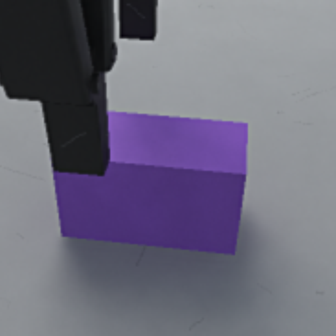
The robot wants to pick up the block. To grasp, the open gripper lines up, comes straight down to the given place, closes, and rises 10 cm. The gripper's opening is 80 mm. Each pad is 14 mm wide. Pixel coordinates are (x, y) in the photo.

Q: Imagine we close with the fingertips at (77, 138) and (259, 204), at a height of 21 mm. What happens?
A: It's held firmly, and lifts cleanly.
